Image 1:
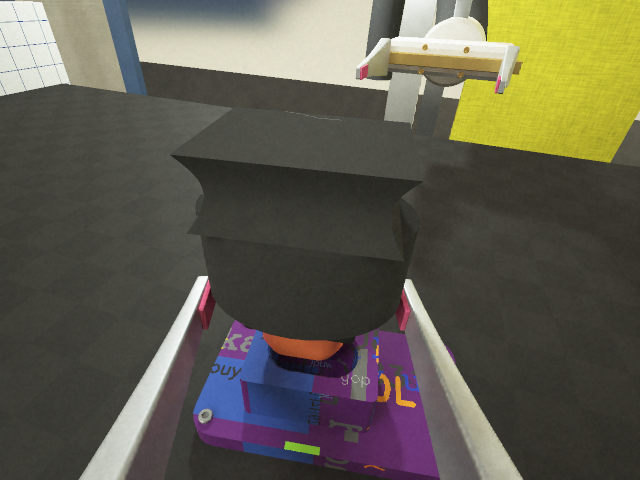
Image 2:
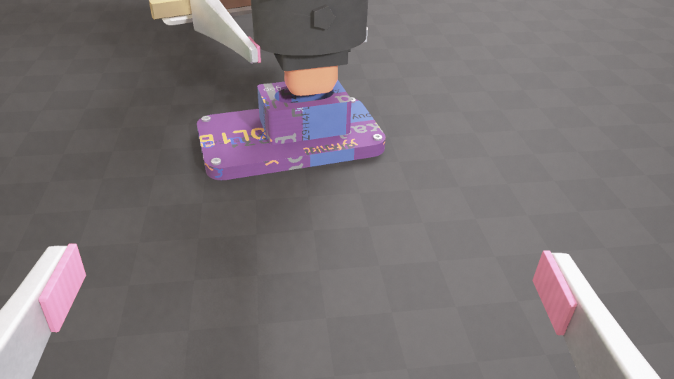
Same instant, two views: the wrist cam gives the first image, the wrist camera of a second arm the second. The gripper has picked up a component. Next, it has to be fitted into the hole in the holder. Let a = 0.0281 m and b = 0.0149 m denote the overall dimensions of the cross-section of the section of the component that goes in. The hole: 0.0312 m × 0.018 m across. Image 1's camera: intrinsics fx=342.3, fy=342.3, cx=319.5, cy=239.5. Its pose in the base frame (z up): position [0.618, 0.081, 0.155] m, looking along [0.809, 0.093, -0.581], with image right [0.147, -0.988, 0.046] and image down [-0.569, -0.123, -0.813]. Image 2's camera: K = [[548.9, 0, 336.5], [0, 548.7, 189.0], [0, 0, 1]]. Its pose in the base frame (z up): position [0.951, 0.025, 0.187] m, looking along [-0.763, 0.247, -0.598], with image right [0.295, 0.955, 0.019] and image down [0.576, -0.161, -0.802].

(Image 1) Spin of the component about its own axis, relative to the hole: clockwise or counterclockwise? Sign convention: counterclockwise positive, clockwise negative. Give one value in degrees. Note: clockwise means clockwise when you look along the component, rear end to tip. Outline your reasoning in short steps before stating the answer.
Across its tip, its midline runs from [271, 337] to [335, 347]
Matched to the hole, that would run from [271, 337] to [335, 347]
So it's rolled about 0°
=> 0
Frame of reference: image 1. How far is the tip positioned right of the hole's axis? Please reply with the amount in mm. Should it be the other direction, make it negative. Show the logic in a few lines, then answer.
Tip at [303, 342], hole at [314, 349]
Gap along the axis ≈ 2.0 mm
Pushed straight in, it lands at [302, 346]
Its miss has a component of 11.5 px left
Scale that way ≈ 2.83 px/mm
Offset = 11.5 / 2.83 = 4.1 mm
=> -4.1
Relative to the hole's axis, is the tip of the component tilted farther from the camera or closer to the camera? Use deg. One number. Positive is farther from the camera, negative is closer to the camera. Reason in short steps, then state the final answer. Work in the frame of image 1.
Tip at [303, 342]
50 mm back along its center line: [306, 222]
If it were straight, that would be at [306, 222]
The difference has a component of 0.0 px closer to the camera
At about 2.03 px/mm, that's 0.0 / 2.03 = 0.0 mm
Its rear end leans asin(0.0 / 50) = 0° that way
=> 0
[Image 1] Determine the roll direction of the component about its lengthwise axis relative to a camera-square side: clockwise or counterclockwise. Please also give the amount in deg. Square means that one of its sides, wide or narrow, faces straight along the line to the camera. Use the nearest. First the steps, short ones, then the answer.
Across its tip, its midline runs from [271, 337] to [335, 347]
Square to the camera, that would run from [270, 342] to [335, 343]
So it's rolled about 10° clockwise
=> clockwise, 10°
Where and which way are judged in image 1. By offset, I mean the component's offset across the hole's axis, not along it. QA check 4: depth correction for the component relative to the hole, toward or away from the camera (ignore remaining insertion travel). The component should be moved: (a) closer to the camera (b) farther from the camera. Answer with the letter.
a
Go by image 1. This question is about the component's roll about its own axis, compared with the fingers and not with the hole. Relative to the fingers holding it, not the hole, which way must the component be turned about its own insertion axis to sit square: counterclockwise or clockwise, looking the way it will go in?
Counterclockwise
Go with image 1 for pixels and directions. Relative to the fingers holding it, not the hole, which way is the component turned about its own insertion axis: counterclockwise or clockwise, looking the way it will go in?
Clockwise
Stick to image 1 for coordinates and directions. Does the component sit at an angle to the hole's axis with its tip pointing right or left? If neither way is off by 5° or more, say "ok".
ok
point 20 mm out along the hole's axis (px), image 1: [316, 310]
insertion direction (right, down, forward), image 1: [-0.05, 0.81, 0.58]
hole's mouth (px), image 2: [303, 92]
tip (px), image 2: [311, 89]
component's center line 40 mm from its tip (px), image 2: [310, 14]
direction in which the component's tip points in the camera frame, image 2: [-0.02, 0.80, 0.60]
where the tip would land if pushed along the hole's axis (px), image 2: [311, 92]
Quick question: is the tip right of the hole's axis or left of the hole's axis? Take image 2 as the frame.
right
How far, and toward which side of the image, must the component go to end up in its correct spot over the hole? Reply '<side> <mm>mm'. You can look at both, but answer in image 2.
left 4.2mm
